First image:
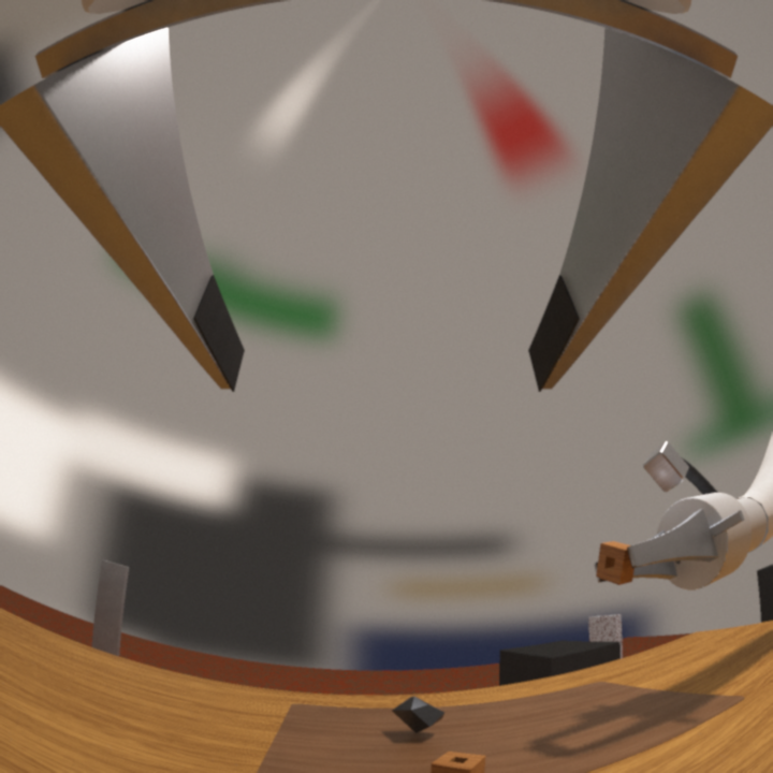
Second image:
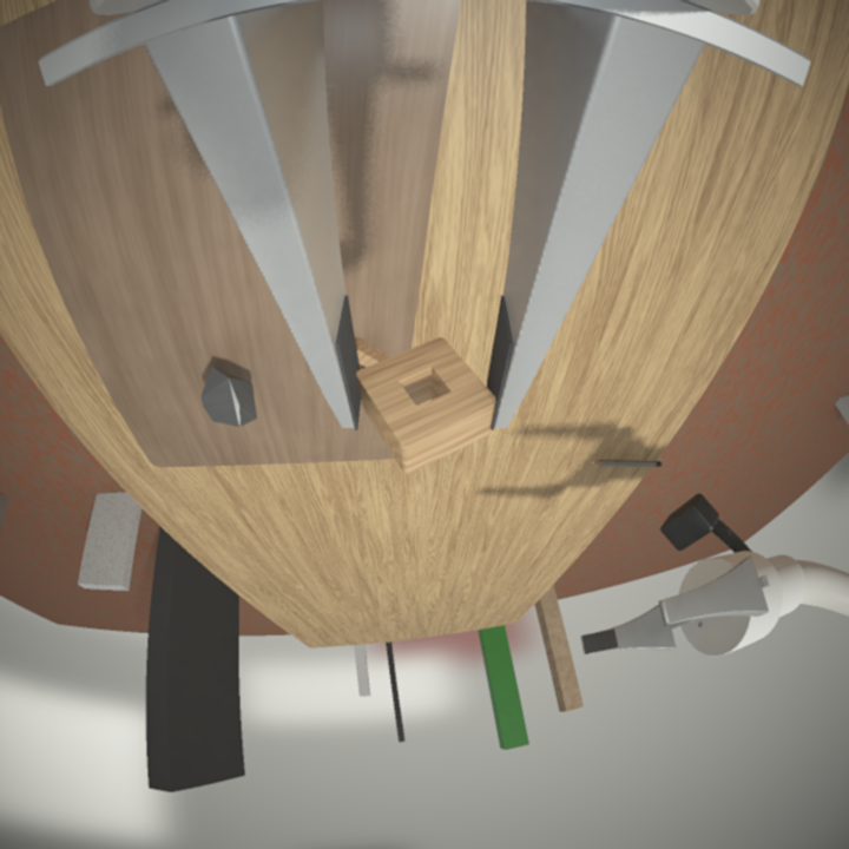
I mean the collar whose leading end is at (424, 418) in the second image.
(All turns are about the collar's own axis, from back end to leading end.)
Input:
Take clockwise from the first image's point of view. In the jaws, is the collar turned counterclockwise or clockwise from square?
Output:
Clockwise
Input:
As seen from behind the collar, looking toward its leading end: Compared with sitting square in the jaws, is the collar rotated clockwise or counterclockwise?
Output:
Counterclockwise
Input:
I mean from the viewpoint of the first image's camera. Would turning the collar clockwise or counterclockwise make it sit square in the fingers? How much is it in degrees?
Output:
Counterclockwise, 30°
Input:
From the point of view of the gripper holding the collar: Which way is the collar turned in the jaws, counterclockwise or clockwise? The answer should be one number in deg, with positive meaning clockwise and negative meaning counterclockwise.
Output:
-30
